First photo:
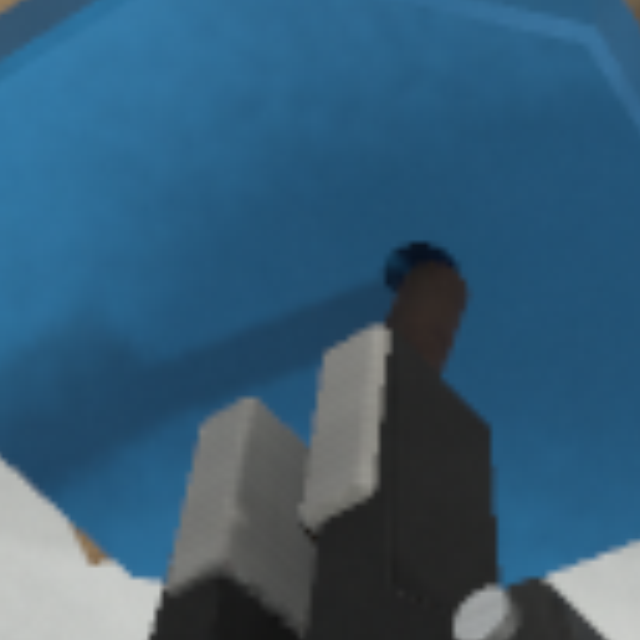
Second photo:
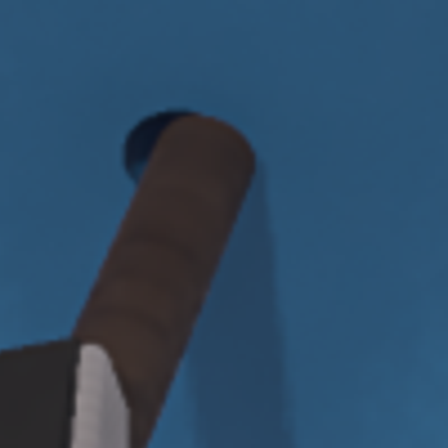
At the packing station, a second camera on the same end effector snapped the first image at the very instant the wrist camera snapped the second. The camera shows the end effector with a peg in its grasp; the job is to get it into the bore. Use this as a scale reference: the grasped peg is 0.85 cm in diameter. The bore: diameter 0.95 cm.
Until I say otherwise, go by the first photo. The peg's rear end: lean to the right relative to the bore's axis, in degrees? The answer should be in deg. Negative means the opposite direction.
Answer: -7
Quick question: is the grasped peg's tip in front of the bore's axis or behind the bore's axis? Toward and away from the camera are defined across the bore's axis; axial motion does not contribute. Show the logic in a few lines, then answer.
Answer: The first photo: tip at x=435, y=292, bore at x=421, y=274
The second photo: tip at x=207, y=154, bore at x=178, y=156
Let g be the gap along the axis, d the offset away from the first photo's camera, and s the offset to the right in the first photo
s ≈ 2.0 mm
In the first photo it looks 2.0 mm out along the axis: 0.6 g + 0.8 d - 0.01 s = 2.0
In the second photo it looks 2.4 mm across the axis (right is positive): 0.91 d + 0.42 s = 2.4
Solving: g = 1.1 mm, d = 1.7 mm
Answer: behind
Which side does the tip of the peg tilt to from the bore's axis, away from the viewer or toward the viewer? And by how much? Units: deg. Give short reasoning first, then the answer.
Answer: Tip at x=435, y=292
10 mm back along its center line: x=421, y=327
If it were straight, that would be at x=429, y=342
The difference has a component of 12.2 px toward the viewer
At about 6.5 px/mm, that's 12.2 / 6.5 = 1.9 mm
Its rear end leans asin(1.9 / 10) = 11° that way, so its tip points away from the viewer
Answer: 11° away
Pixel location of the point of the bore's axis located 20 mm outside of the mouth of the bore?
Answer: x=407, y=377
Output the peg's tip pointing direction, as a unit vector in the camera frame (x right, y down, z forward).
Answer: [0.16, -0.49, 0.86]
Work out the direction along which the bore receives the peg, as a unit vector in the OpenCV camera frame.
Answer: [0.06, -0.66, 0.75]
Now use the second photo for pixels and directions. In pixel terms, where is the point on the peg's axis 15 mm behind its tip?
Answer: x=160, y=266
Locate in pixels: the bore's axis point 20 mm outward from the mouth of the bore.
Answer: x=169, y=308
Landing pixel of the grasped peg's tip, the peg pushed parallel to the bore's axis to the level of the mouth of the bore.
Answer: x=208, y=147
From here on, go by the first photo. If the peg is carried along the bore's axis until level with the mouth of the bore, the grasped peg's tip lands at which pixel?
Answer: x=435, y=287
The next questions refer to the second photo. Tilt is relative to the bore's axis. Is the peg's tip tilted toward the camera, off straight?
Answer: Yes.
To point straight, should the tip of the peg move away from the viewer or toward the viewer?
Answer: away
